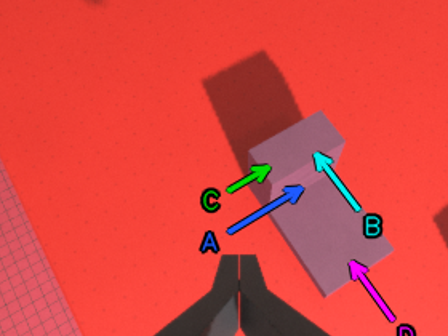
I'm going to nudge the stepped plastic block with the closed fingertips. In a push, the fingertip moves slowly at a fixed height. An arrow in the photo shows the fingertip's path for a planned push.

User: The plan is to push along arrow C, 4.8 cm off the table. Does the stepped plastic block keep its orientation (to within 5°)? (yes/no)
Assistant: no
